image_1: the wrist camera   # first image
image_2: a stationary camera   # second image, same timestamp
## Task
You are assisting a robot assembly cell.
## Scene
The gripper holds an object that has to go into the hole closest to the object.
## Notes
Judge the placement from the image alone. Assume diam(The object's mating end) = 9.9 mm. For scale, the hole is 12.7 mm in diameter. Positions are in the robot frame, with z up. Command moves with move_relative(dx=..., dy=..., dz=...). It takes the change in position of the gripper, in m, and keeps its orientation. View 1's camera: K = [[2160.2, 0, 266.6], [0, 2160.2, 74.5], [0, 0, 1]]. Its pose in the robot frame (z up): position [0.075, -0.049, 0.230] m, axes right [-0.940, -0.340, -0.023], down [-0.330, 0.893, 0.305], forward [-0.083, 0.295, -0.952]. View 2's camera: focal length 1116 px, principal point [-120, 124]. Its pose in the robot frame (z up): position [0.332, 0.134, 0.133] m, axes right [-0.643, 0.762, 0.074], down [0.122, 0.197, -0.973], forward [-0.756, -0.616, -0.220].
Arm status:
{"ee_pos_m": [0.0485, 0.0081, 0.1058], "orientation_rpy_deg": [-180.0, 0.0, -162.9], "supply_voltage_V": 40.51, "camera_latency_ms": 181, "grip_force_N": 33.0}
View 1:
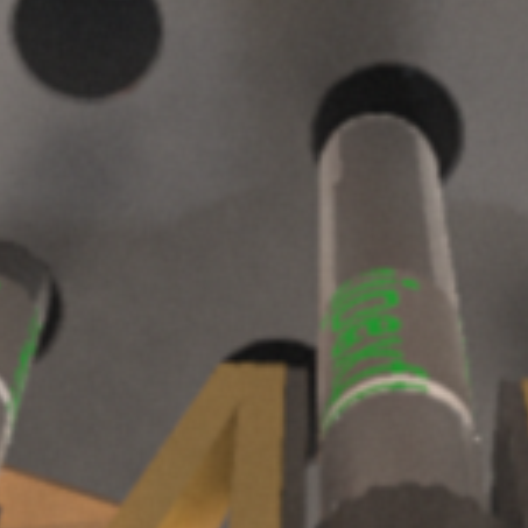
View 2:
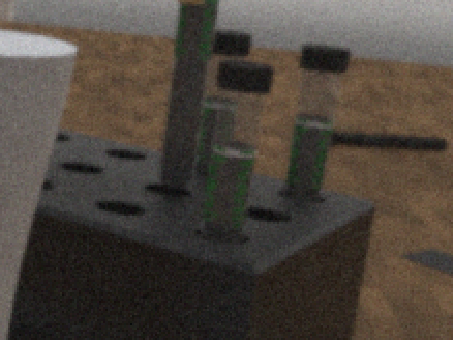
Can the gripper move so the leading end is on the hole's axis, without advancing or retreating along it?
move_relative(dx=-0.0003, dy=-0.0018, dz=0.0000)
